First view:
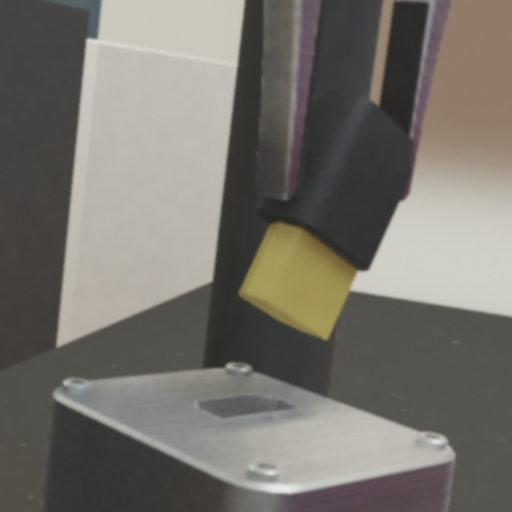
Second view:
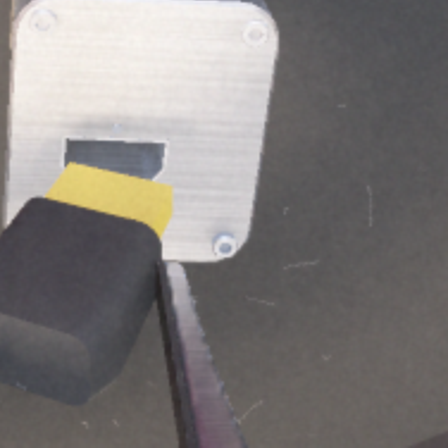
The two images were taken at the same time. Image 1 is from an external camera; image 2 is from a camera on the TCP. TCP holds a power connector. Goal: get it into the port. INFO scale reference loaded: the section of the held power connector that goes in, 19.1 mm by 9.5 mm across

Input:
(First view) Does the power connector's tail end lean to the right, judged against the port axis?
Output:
yes

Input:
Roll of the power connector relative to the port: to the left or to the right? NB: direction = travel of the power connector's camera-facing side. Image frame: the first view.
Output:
right

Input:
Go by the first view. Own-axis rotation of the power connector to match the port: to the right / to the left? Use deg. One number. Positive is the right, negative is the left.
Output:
-5

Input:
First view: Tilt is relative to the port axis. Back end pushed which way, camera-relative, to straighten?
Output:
Toward the camera.

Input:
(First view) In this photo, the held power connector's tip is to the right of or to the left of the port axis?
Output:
right

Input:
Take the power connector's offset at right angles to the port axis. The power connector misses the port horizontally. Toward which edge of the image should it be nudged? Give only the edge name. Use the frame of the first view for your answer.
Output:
left

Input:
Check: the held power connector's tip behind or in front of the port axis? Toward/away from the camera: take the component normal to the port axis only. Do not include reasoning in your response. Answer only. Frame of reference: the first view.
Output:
in front

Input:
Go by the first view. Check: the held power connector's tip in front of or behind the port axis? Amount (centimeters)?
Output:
in front, 0.3 cm
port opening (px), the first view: (243, 405)
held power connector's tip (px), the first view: (278, 315)
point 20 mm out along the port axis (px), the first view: (256, 296)
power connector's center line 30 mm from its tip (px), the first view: (348, 162)
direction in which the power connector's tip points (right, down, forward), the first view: [-0.42, 0.90, -0.13]
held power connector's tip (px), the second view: (120, 197)
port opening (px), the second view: (113, 162)
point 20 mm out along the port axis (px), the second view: (121, 231)
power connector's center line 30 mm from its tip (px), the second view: (51, 310)
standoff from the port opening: 1.8 cm
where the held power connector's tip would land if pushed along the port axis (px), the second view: (113, 138)
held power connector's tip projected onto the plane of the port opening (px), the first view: (266, 413)
